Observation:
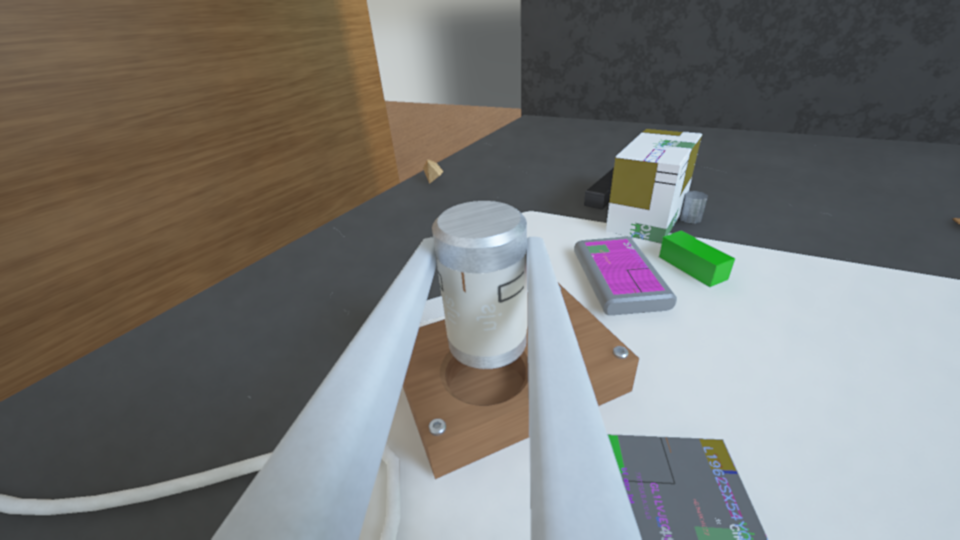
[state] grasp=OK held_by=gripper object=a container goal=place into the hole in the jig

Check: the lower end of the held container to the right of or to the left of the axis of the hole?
Right

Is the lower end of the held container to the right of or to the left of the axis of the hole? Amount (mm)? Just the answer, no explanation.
Right, 1.8 mm

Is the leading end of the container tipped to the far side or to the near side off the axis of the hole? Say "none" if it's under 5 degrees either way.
none

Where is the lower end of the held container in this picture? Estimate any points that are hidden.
[487, 342]

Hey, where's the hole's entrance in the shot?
[485, 367]

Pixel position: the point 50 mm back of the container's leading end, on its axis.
[479, 231]

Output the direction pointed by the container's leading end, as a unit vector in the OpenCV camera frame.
[0.06, 0.83, 0.55]

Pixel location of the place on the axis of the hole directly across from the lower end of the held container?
[483, 342]

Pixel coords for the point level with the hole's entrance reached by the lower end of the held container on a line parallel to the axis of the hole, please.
[489, 367]

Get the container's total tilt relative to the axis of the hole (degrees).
0 degrees
